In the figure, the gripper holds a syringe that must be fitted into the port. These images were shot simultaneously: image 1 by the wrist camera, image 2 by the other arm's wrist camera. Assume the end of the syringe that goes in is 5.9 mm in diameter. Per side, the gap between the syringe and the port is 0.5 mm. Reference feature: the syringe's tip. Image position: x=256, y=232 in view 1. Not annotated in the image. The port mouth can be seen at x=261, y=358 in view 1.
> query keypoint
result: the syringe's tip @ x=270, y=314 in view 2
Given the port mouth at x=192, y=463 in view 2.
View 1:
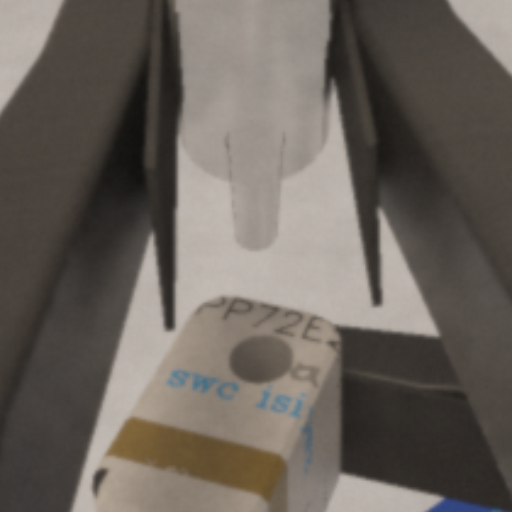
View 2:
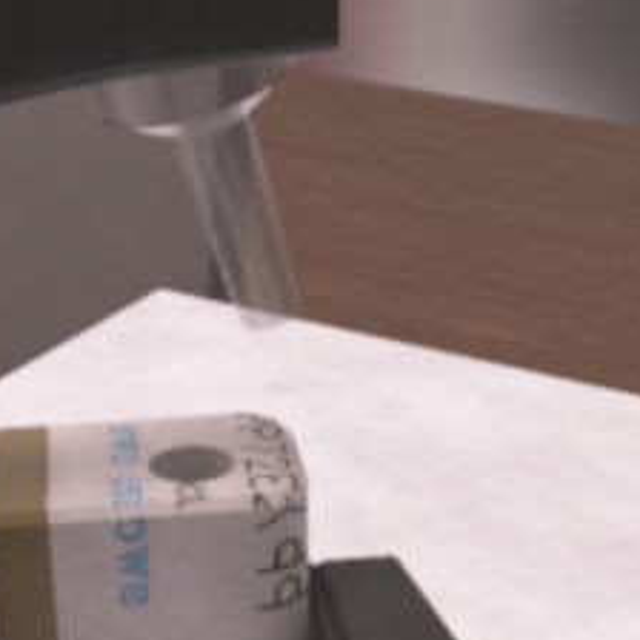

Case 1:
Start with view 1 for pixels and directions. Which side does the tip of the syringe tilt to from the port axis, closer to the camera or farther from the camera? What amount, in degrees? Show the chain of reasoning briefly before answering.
If it were straight, the syringe would be seen about 50° from end-on
It's seen about 33° from end-on
Its tail end leans 50 - 33 = 17° closer to the camera, so its tip points farther from the camera
=> Farther, 17°

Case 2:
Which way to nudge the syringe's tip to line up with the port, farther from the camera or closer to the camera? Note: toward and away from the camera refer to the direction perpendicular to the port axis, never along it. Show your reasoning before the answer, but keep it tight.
View 1: tip at x=256, y=232, port at x=261, y=358
View 2: tip at x=270, y=314, port at x=192, y=463
Let g be the gap along the axis, d the offset away from view 1's camera, and s the offset to the right in view 1
s ≈ -0.1 mm
In view 1 it looks 12.8 mm out along the axis: 0.71 g + 0.7 d = 12.8
In view 2 it looks 6.5 mm across the axis (right is positive): 0.9 d + 0.45 s = 6.5
Solving: g = 10.9 mm, d = 7.3 mm
=> Closer

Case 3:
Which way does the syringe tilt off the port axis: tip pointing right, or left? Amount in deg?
Left, 1°

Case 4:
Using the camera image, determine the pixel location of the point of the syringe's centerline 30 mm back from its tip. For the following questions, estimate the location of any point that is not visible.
x=254, y=50

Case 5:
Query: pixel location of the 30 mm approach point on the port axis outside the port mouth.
x=254, y=124

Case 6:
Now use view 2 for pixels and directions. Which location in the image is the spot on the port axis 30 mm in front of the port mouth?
x=174, y=71

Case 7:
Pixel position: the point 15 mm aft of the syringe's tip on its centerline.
x=213, y=136

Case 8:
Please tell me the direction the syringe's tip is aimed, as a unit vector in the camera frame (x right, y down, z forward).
[0.26, 0.78, 0.57]

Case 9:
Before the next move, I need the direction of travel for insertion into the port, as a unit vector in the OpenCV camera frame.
[0.01, 0.90, 0.44]

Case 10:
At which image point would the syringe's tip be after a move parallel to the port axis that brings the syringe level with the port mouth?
x=273, y=442

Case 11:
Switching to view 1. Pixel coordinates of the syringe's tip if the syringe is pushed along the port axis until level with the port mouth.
x=258, y=309
